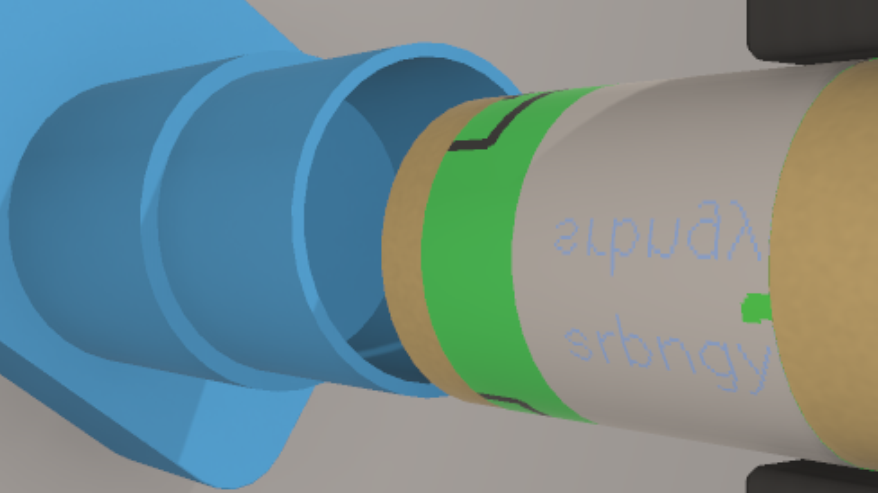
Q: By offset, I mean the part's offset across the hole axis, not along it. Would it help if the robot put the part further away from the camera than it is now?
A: No
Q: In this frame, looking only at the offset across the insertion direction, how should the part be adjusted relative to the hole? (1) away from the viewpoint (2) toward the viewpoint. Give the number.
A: 2
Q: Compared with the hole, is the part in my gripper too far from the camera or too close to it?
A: It's too far from the camera.
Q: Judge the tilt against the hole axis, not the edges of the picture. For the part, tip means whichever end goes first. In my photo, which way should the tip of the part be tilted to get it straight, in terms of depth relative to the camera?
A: Away from the camera
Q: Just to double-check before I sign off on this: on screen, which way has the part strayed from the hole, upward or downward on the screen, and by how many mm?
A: Downward, 2.7 mm
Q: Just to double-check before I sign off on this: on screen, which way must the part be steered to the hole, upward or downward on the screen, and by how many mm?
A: Upward, 2.7 mm
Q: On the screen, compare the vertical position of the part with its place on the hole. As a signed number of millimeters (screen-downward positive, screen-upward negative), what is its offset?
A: +2.7 mm
